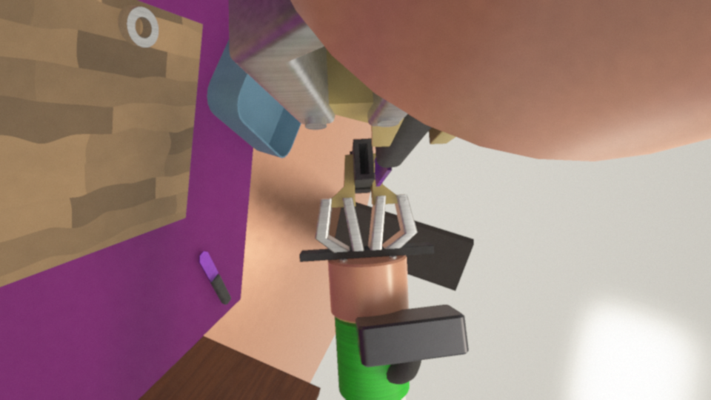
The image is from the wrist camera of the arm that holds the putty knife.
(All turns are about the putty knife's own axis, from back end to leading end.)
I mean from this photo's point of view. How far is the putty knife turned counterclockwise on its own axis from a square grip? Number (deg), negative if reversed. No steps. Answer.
0
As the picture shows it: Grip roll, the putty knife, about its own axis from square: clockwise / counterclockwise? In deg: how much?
0 deg
